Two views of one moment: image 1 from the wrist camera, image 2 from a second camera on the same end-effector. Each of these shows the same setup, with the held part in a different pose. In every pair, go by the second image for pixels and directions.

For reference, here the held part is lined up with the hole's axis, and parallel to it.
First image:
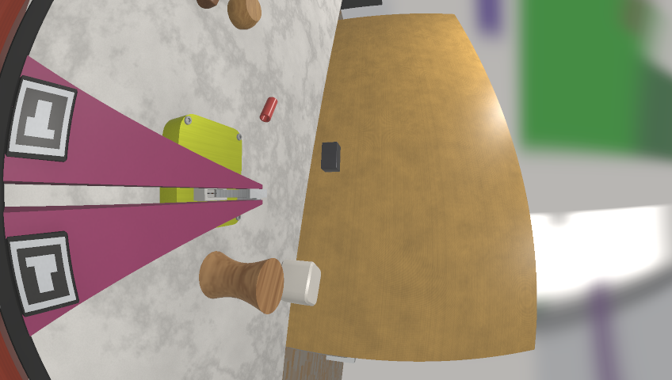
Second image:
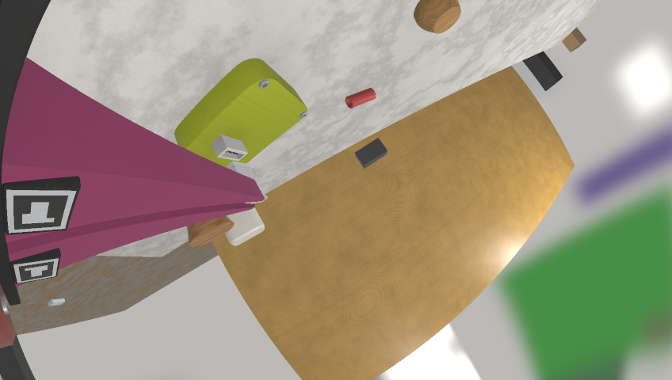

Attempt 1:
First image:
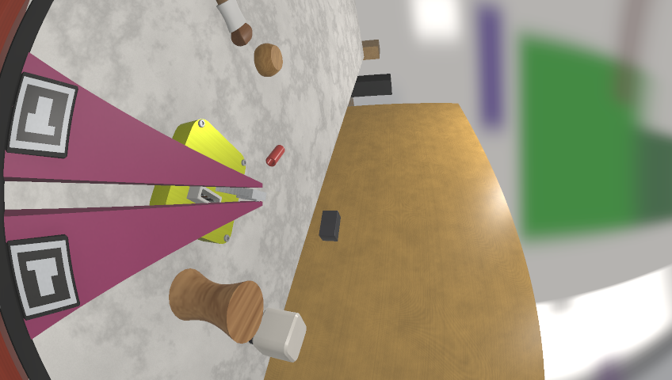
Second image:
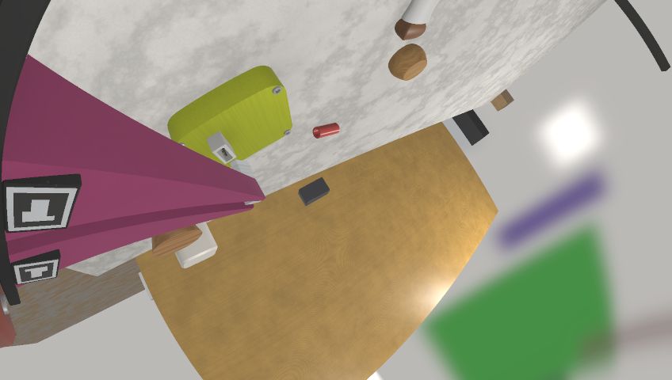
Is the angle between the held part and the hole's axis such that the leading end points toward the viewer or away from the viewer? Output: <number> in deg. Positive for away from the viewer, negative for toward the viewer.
-9.5
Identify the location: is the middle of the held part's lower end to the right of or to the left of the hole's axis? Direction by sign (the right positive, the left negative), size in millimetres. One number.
5.9
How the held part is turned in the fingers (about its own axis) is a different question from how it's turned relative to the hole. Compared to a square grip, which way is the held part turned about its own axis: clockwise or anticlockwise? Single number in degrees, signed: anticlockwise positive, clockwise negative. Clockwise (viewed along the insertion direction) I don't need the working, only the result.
-6.2
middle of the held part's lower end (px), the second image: (239, 162)
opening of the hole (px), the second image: (225, 155)
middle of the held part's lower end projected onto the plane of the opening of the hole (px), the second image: (233, 150)
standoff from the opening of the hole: 9.0 mm

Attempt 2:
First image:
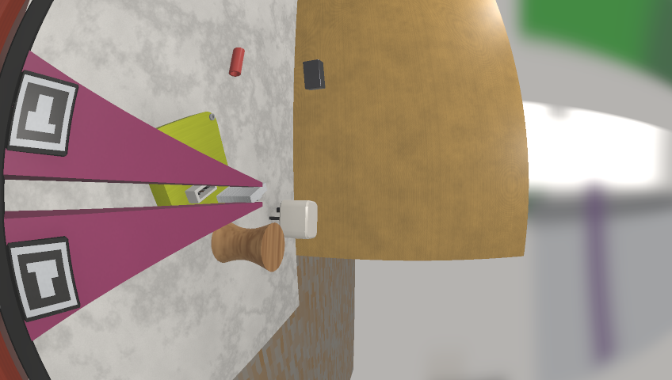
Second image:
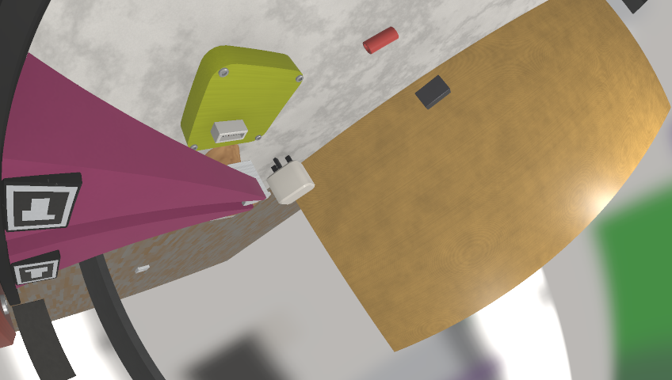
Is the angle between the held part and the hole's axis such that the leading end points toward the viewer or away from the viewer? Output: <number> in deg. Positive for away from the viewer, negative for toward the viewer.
0.0
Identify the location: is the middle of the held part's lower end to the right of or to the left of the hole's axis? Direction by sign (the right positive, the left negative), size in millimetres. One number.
-4.3
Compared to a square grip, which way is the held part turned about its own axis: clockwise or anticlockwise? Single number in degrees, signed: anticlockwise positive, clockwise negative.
25.7
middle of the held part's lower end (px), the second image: (238, 164)
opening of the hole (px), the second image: (232, 137)
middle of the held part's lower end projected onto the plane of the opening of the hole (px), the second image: (225, 137)
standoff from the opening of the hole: 20.8 mm

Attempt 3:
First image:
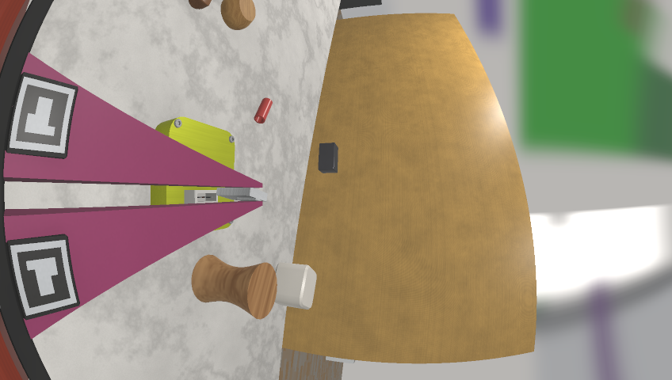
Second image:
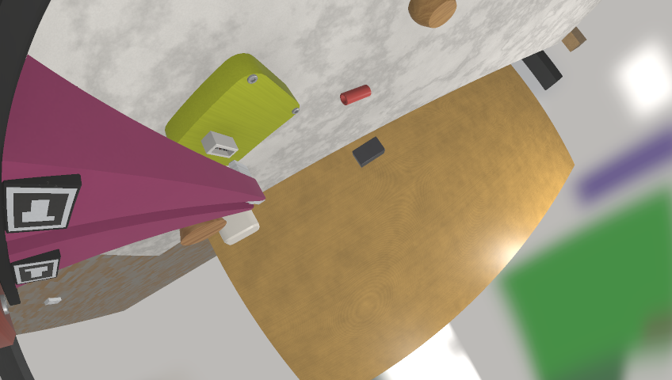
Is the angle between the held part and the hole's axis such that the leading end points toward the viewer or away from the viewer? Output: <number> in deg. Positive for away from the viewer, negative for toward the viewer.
0.3
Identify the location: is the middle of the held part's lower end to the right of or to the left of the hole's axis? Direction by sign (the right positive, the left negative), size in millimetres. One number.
4.4
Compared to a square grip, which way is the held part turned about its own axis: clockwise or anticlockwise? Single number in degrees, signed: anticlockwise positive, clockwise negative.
-11.5
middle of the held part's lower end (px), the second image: (237, 164)
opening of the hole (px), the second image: (223, 151)
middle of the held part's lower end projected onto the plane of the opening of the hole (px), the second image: (230, 151)
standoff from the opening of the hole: 10.4 mm

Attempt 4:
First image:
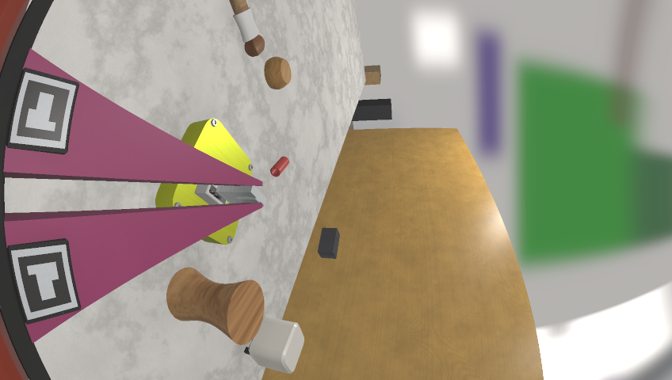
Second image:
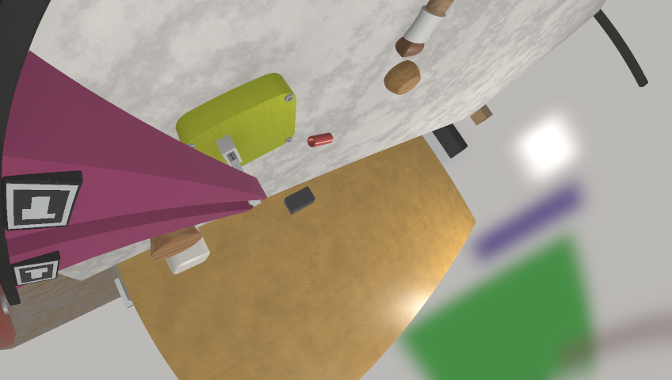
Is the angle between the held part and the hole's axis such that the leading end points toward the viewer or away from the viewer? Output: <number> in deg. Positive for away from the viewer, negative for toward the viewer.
-1.3
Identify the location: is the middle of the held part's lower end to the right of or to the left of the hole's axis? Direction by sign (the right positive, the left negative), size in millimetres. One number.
0.1
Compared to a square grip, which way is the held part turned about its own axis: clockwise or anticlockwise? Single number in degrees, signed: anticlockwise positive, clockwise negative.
-27.5
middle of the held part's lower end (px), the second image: (236, 165)
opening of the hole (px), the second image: (232, 158)
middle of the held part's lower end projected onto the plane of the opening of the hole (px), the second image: (233, 158)
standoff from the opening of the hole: 4.9 mm
